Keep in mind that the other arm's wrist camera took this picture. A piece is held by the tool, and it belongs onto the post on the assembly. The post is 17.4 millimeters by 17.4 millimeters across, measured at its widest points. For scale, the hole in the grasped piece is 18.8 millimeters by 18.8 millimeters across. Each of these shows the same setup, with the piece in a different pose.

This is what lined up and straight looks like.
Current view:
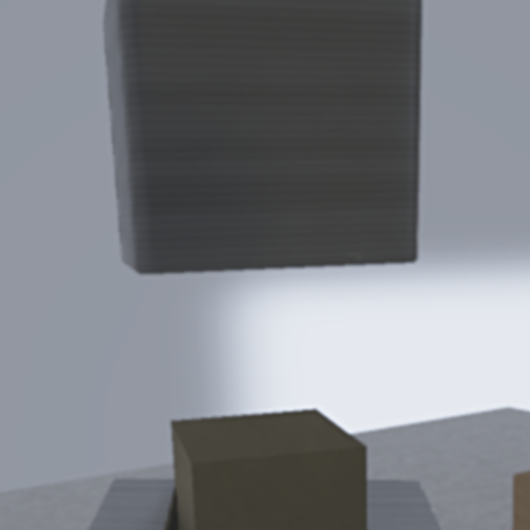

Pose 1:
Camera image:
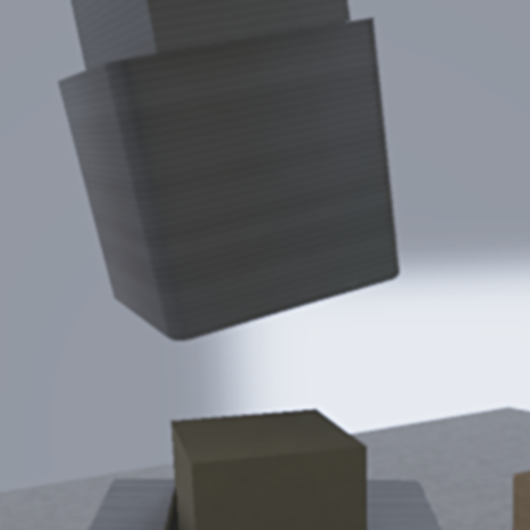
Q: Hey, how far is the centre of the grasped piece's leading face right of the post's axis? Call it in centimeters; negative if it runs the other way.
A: -0.1
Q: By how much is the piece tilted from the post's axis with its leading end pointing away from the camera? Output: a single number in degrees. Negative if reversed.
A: 9
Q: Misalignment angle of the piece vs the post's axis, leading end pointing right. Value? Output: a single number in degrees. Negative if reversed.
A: 8
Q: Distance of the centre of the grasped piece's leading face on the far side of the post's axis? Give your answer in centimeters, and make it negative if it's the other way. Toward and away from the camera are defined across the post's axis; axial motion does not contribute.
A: 0.8
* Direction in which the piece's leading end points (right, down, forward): [0.17, 0.90, 0.41]
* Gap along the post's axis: 1.5 cm

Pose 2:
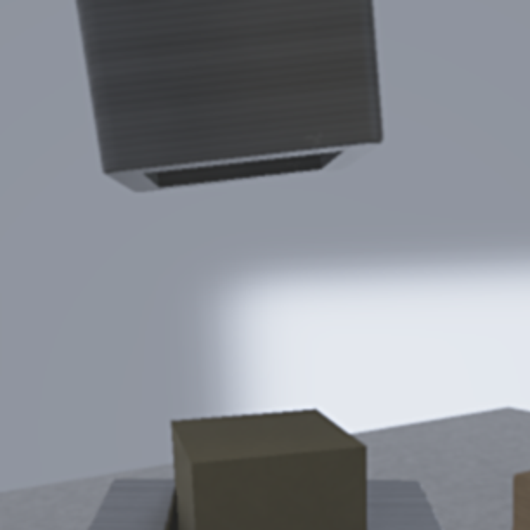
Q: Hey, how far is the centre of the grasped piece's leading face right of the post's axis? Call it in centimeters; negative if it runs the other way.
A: -0.1
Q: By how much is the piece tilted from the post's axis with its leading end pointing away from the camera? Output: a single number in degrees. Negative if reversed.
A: -1
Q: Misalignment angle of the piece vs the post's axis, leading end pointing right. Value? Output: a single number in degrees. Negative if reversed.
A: 5
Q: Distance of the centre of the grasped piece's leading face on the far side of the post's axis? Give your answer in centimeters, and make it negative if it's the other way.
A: 0.5
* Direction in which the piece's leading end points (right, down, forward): [0.11, 0.97, 0.23]
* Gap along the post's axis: 2.7 cm

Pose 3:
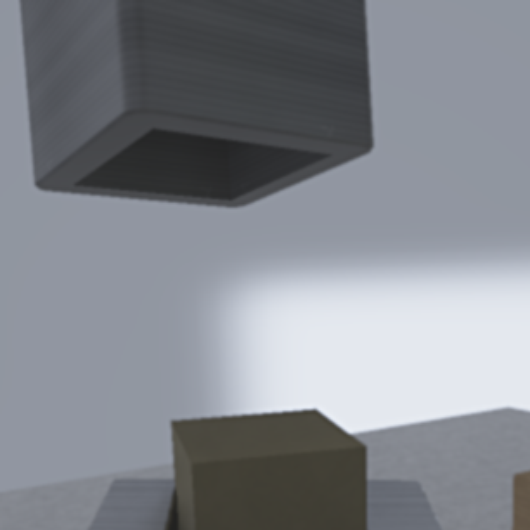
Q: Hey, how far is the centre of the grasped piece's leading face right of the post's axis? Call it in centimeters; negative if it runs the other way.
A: -0.5
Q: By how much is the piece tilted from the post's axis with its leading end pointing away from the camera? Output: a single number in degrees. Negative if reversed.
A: -12
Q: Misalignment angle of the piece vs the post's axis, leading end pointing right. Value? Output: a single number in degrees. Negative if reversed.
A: 1
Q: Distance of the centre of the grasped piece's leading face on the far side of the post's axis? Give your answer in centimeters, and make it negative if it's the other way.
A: 0.1
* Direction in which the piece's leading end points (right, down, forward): [0.06, 1.00, 0.05]
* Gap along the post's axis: 2.7 cm

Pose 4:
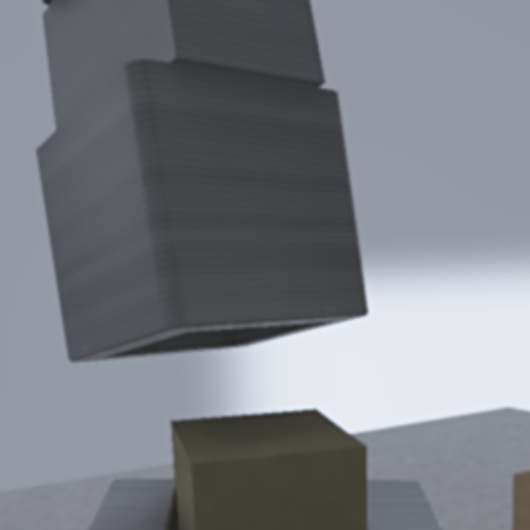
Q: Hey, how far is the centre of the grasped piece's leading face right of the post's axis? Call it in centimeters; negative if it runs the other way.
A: -0.5
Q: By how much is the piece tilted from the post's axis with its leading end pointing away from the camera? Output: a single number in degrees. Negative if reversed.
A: -13
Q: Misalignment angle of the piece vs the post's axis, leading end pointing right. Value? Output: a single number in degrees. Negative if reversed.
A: 6
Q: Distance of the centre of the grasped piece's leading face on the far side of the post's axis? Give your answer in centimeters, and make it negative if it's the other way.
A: 0.7
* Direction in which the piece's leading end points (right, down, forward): [0.14, 0.99, 0.04]
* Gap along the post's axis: 0.9 cm

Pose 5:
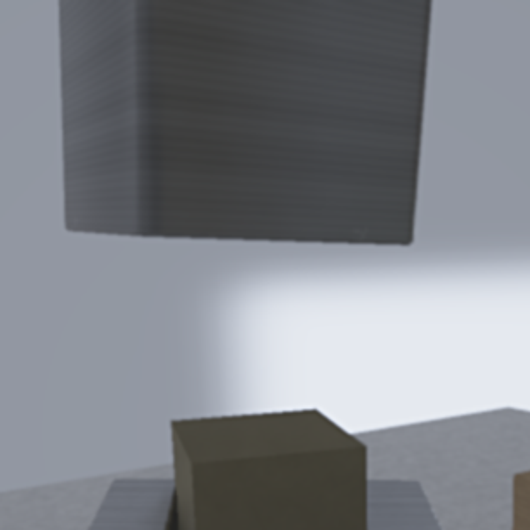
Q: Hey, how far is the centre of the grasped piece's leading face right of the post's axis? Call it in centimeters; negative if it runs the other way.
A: -0.2
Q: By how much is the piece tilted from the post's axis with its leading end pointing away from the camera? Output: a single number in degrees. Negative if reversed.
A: 0
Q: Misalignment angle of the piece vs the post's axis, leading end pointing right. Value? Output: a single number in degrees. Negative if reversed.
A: -4
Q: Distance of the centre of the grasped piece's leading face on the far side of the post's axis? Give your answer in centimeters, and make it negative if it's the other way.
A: -0.5
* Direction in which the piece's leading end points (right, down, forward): [-0.04, 0.97, 0.24]
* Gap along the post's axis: 2.0 cm

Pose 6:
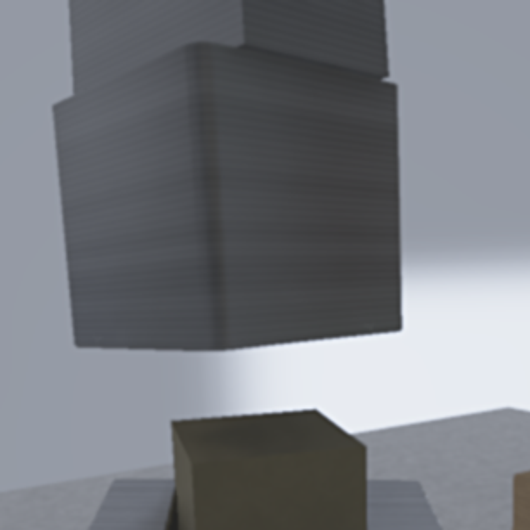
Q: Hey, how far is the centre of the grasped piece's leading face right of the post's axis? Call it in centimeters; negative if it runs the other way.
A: -0.2
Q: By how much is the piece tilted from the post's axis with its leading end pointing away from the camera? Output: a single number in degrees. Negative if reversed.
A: -5
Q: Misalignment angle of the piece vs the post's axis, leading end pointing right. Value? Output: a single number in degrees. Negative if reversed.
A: 1
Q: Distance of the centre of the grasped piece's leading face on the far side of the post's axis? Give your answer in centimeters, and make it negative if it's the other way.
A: 0.1
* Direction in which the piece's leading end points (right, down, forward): [0.05, 0.98, 0.17]
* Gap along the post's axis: 1.0 cm
